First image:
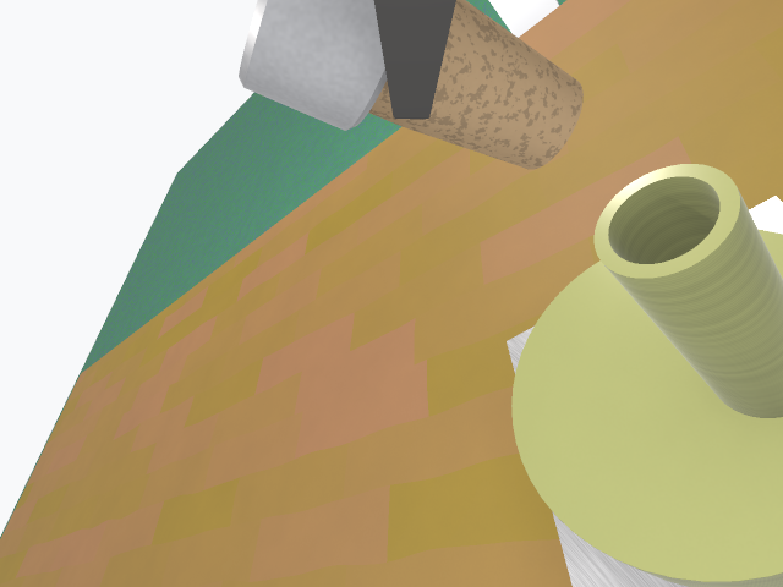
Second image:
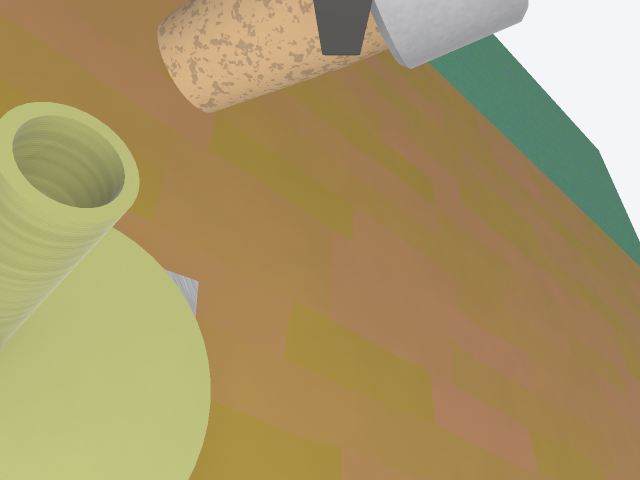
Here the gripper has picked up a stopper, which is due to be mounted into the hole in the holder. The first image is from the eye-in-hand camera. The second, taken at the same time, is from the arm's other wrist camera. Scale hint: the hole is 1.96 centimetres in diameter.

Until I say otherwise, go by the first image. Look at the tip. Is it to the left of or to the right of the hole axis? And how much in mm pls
5.5 mm left
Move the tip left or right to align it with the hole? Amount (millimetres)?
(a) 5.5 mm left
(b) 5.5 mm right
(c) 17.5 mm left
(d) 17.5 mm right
b
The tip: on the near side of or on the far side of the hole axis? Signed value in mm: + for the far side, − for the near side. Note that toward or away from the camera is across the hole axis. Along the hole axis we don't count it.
1.0
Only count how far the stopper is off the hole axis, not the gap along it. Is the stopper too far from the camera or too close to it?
Too far from the camera, by 1.0 mm.
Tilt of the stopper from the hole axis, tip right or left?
Right
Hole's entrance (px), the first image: (660, 219)
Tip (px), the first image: (548, 124)
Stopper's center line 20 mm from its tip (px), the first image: (440, 70)
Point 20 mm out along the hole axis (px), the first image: (614, 151)
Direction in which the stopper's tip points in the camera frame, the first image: [0.89, 0.28, 0.35]
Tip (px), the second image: (191, 65)
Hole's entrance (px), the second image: (72, 160)
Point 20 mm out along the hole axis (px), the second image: (122, 91)
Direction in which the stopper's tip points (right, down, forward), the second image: [-0.89, 0.29, 0.35]
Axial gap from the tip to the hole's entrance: 31.6 mm
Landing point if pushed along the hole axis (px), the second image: (101, 176)
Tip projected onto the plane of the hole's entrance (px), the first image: (630, 233)
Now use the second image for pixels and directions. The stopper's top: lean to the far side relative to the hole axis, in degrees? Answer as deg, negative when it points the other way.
5
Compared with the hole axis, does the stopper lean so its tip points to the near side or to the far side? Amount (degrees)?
5 degrees to the near side
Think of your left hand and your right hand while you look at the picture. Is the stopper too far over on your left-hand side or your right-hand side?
It's too far over on the right-hand side.
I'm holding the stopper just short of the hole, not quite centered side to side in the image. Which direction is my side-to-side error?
Rightward.
